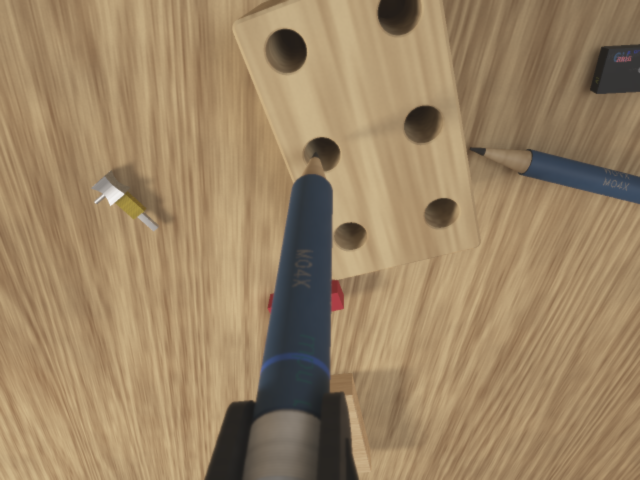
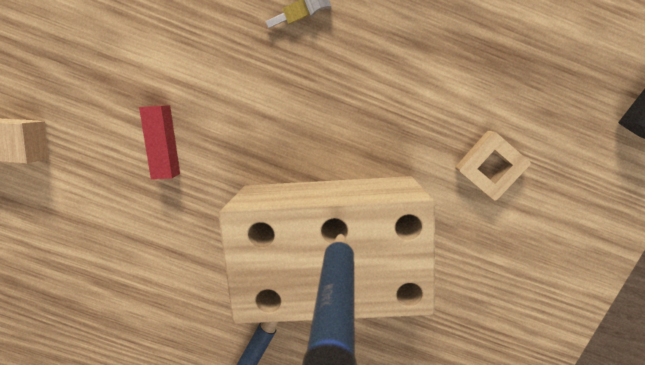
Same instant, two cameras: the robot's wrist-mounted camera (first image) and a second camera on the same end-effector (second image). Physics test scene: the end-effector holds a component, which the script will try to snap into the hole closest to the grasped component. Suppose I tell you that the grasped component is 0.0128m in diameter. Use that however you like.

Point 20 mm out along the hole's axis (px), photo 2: (334, 246)
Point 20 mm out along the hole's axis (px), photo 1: (320, 178)
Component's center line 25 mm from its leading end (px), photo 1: (312, 187)
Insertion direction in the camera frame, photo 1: [0.04, -0.55, 0.83]
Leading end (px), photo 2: (341, 233)
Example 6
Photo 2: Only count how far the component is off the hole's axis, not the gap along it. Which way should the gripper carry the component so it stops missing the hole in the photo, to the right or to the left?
It should carry it to the left.
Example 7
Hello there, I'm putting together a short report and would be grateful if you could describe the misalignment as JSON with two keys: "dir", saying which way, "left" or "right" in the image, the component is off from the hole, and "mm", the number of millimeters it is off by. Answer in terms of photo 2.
{"dir": "right", "mm": 3.4}
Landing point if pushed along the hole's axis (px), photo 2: (341, 229)
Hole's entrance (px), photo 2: (334, 231)
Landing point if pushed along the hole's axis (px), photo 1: (316, 147)
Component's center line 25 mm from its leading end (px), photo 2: (339, 253)
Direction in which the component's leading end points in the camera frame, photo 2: [0.07, -0.22, 0.97]
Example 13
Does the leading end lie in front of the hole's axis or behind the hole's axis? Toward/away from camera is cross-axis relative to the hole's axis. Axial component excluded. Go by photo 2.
In front
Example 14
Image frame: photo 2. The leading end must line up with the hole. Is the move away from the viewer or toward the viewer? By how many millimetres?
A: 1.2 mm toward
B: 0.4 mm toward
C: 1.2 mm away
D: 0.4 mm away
C
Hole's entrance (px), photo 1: (322, 155)
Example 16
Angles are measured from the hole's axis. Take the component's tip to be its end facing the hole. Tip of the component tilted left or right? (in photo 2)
Right
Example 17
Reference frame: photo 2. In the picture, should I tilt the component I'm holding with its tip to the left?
Yes
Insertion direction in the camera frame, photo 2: [0.02, -0.23, 0.97]
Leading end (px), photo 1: (315, 153)
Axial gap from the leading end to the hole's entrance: 5.6 mm
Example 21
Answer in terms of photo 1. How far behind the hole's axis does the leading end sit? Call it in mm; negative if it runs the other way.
-2.7
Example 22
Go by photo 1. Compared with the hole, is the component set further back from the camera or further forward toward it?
Further forward
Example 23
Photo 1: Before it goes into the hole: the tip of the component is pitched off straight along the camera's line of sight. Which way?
Toward the lens
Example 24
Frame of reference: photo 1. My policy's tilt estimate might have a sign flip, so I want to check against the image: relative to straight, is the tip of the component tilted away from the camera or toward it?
The tip is tilted toward the camera.
